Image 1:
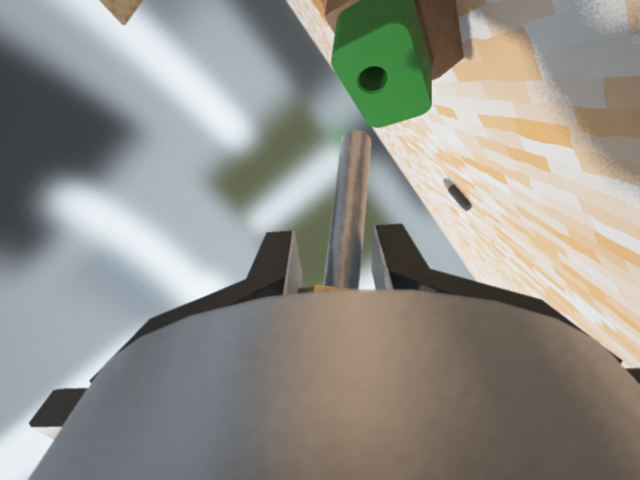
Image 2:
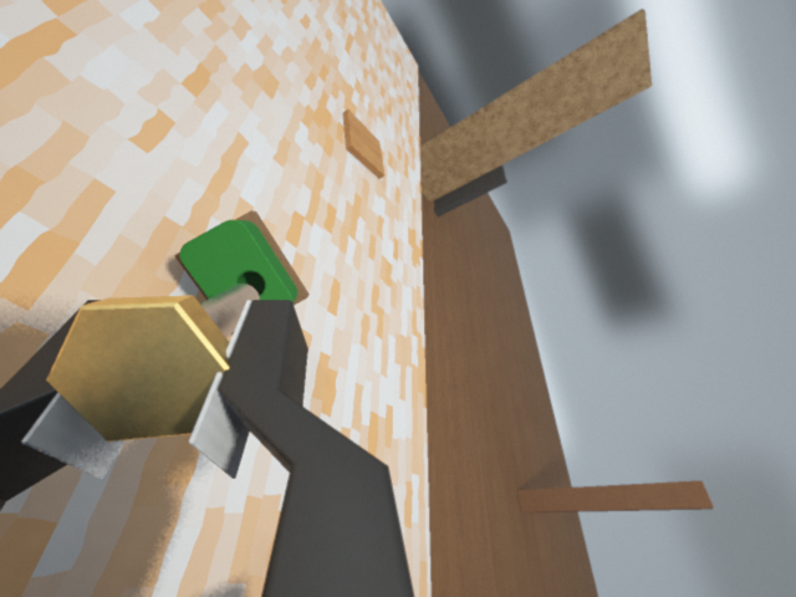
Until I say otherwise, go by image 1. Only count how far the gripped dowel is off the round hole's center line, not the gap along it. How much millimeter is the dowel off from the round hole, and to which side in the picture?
4 mm to the left
